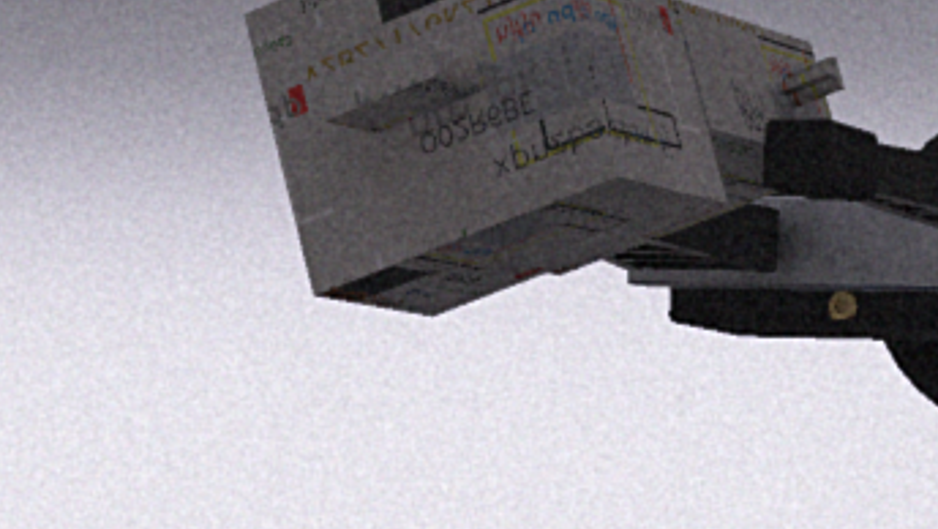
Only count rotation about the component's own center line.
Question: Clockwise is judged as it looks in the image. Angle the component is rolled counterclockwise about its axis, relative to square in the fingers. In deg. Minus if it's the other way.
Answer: +20
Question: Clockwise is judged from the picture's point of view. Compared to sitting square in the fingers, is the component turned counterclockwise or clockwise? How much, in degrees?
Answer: counterclockwise, 20 degrees
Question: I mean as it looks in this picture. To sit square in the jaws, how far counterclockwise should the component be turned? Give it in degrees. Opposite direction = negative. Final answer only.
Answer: -20
